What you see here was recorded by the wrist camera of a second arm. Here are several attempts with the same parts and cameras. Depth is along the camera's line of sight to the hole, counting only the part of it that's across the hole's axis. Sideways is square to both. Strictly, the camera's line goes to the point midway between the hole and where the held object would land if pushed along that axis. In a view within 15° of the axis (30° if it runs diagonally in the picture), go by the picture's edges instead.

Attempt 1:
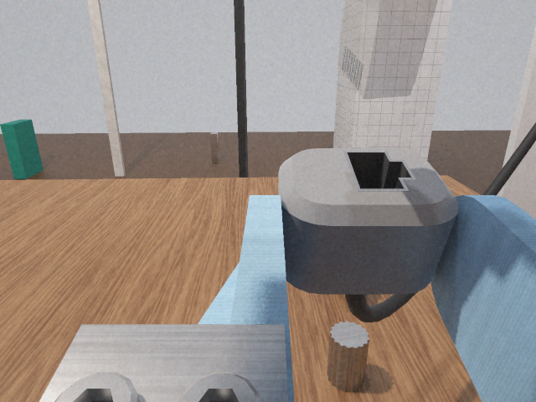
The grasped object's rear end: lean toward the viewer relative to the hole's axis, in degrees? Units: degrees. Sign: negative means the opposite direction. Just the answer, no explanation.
5

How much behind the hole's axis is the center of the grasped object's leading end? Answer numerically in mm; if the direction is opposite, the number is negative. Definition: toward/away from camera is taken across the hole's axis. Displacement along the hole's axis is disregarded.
-1.0

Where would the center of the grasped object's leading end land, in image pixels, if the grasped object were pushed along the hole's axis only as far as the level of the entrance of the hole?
(356, 169)

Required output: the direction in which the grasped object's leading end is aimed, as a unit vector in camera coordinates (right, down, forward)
[0.00, 0.75, 0.66]

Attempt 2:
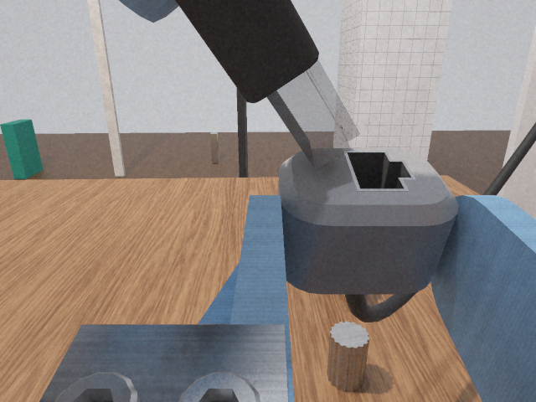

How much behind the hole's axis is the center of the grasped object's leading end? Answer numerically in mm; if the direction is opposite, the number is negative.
1.9

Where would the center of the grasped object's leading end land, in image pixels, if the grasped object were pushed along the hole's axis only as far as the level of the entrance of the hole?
(327, 158)

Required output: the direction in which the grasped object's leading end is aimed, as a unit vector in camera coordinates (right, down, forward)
[0.56, 0.70, 0.45]

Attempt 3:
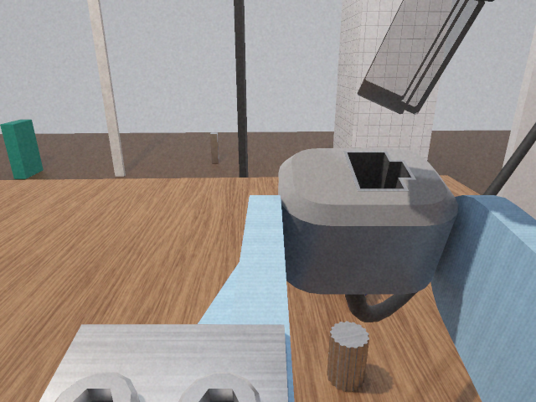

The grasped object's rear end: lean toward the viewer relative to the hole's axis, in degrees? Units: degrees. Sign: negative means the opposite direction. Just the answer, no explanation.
-6

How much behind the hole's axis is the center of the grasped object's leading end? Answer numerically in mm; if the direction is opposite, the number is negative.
-1.2

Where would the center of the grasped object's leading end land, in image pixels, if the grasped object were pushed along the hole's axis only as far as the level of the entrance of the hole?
(367, 172)

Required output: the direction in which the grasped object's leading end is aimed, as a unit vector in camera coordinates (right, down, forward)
[-0.32, 0.77, 0.55]

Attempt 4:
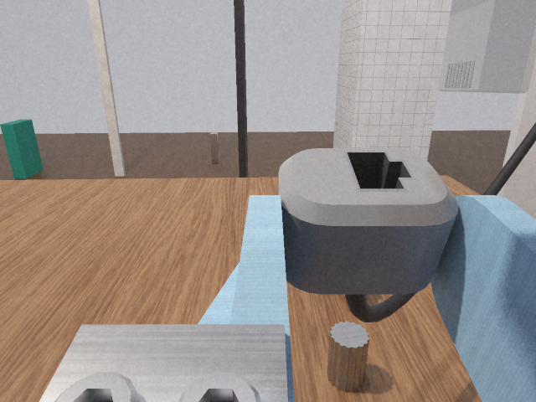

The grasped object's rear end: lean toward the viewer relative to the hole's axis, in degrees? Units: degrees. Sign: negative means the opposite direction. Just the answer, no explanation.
-18

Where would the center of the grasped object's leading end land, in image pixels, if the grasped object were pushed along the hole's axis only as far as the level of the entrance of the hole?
(450, 171)

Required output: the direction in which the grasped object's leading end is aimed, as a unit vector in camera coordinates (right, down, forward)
[-0.03, 0.95, 0.30]

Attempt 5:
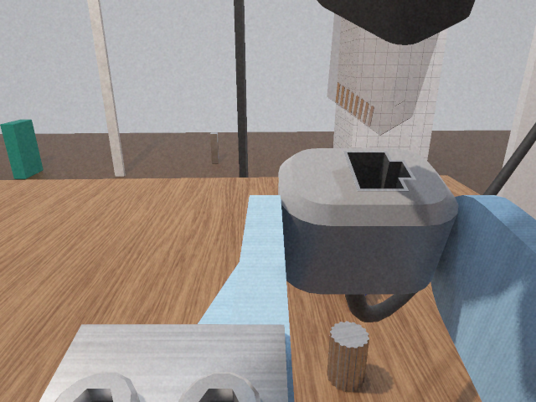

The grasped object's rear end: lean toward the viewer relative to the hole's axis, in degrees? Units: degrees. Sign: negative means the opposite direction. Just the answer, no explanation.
17

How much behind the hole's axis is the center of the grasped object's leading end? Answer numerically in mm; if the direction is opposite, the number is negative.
0.1

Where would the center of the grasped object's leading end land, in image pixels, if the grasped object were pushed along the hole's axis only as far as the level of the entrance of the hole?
(357, 166)

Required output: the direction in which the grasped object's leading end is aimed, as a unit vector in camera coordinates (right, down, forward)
[0.05, 0.61, 0.79]
